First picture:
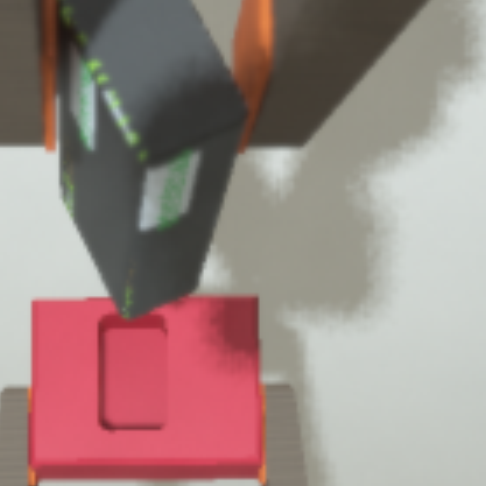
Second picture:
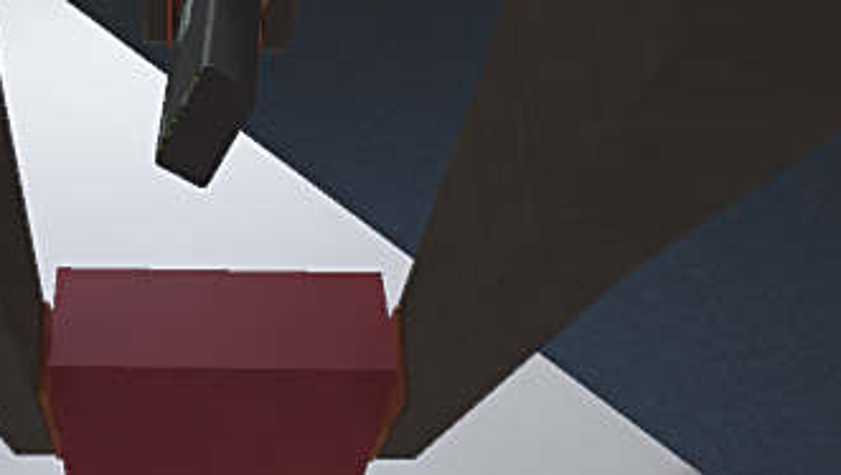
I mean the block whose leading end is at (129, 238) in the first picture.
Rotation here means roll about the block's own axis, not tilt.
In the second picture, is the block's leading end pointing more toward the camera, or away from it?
Toward
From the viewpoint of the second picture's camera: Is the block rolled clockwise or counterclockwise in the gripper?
Clockwise
